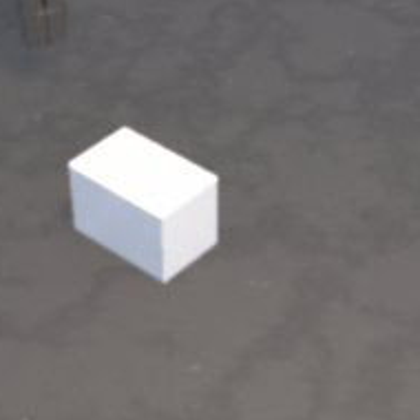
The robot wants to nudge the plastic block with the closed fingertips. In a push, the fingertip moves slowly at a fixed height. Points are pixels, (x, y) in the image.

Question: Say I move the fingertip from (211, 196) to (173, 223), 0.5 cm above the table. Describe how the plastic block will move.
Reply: It slides, and turns clockwise by about 25° (seen from above).
